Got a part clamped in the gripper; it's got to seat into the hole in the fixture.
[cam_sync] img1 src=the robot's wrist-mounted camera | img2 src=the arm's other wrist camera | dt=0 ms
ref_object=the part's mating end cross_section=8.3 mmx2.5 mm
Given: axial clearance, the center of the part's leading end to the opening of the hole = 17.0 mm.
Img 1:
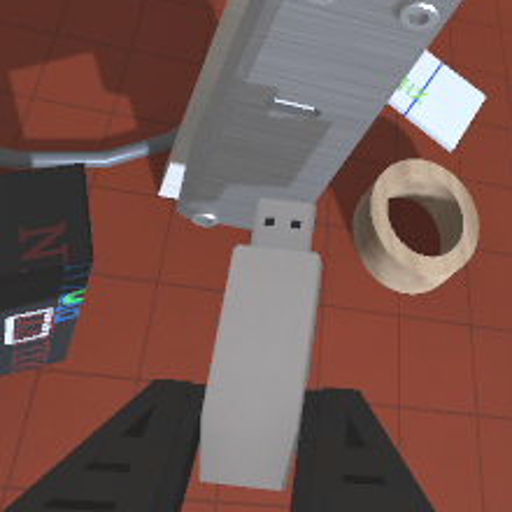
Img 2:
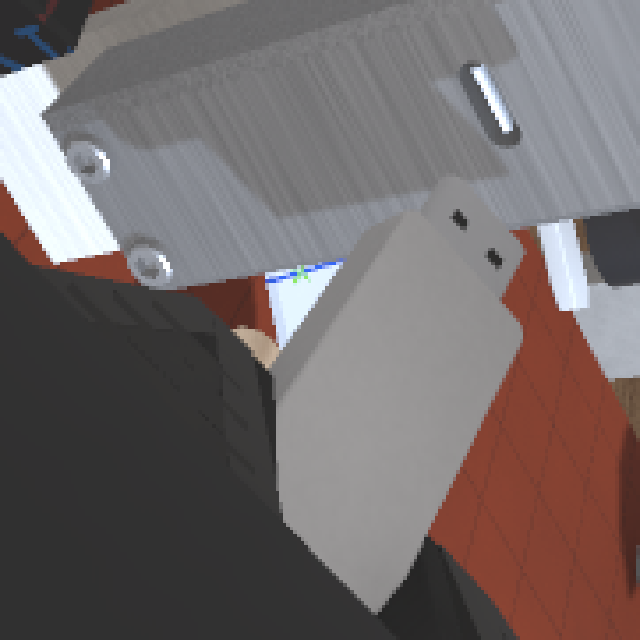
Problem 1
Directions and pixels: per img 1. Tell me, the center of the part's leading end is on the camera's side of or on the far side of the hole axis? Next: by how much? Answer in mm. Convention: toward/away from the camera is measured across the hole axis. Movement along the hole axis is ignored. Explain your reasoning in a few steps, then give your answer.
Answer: Img 1: leading end at x=287, y=201, hole at x=294, y=108
Img 2: leading end at x=482, y=215, hole at x=489, y=105
Let g be the gap along the axis, d the offset away from img 1's camera, and s the offset to the right in img 1
s ≈ 0.7 mm
In img 1 it looks 12.8 mm out along the axis: 0.86 g + 0.52 d = 12.8
In img 2 it looks 2.6 mm across the axis (right is positive): -0.57 d + 0.82 s = 2.6
Solving: g = 17.0 mm, d = -3.6 mm
So: Camera's side, 3.6 mm

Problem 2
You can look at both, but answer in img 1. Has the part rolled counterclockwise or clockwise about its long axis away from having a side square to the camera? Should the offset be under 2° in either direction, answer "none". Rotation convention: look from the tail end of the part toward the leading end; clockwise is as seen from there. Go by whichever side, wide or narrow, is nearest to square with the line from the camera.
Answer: Counterclockwise

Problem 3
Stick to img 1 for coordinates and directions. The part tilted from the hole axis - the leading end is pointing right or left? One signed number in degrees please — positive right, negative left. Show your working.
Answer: Leading end at x=287, y=201
30 mm back along its center line: x=246, y=456
If it were straight, that would be at x=256, y=453
The difference has a component of 9.6 px left
At about 8.63 px/mm, that's 9.6 / 8.63 = 1.1 mm
Its tail end leans asin(1.1 / 30) = 2° that way, so its leading end points right
So: 2

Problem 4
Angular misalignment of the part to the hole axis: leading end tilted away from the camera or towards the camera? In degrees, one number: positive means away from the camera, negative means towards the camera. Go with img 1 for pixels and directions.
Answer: -9

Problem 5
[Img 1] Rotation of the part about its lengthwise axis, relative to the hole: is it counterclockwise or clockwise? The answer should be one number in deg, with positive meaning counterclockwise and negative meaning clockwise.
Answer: 19
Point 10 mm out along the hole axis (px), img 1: x=286, y=166
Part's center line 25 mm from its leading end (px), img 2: x=324, y=482
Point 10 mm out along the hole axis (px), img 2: x=462, y=170
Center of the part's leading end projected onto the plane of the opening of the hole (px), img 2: x=527, y=95
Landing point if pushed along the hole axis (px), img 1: x=300, y=97
